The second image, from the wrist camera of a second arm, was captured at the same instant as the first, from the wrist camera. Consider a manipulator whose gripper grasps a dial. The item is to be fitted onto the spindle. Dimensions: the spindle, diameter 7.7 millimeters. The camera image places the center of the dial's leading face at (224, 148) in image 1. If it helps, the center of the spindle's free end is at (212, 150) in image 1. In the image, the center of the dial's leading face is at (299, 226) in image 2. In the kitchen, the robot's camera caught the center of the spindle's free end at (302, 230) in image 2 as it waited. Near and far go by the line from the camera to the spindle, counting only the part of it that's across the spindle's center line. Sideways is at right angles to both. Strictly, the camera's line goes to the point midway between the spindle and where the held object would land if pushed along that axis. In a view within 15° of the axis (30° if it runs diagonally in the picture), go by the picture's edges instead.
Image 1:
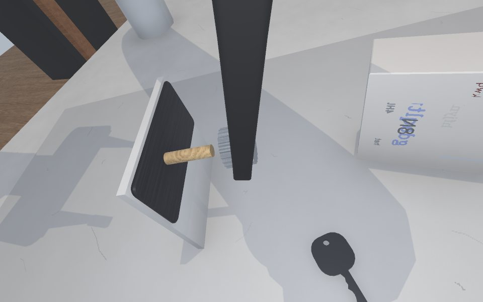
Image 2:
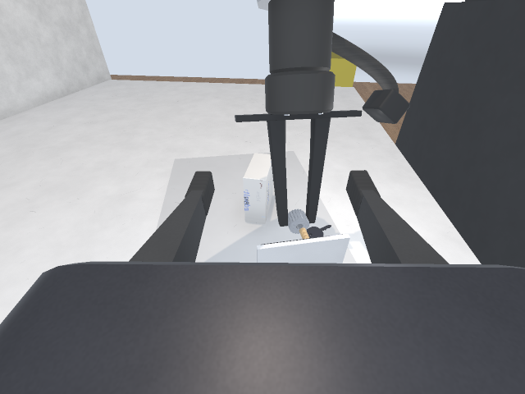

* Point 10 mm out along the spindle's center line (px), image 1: (228, 147)
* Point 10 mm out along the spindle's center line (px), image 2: (299, 224)
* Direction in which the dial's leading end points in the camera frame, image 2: [0.18, 0.59, -0.79]
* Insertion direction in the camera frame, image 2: [0.17, 0.59, -0.79]
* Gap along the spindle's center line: 7.5 mm
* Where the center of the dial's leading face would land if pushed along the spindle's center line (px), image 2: (301, 231)
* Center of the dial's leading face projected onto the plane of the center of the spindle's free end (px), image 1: (213, 150)

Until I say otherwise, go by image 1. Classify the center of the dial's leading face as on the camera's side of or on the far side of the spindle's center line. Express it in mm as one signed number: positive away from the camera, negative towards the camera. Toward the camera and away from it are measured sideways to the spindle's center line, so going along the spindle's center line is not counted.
1.5

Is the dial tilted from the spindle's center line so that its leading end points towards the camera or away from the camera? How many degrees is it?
Towards, 1°

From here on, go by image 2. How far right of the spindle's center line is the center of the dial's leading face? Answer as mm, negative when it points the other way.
-1.3

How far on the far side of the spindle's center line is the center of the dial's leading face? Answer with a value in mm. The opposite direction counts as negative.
0.6

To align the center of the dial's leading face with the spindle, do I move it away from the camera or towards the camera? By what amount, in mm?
Towards, 0.6 mm
